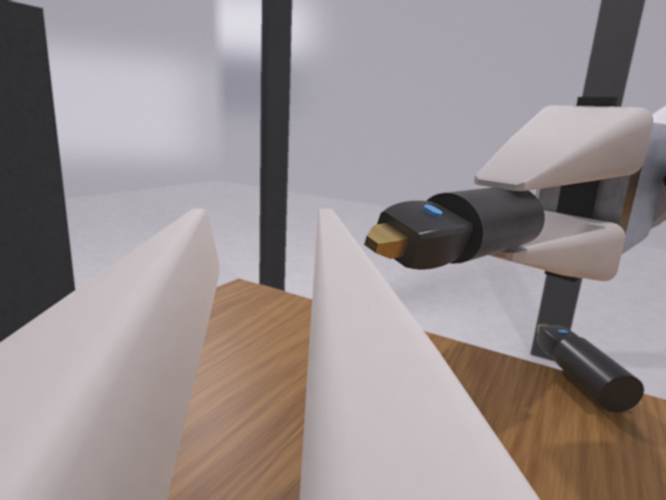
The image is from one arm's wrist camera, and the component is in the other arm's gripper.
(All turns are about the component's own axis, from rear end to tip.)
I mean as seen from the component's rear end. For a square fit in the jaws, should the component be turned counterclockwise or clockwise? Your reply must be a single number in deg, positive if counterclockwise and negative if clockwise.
-16
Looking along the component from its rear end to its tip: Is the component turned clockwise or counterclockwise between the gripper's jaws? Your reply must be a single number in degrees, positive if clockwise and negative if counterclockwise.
-16
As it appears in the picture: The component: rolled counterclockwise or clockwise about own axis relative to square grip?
clockwise
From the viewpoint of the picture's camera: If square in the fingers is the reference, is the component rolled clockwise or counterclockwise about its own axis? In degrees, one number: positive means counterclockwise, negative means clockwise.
-16
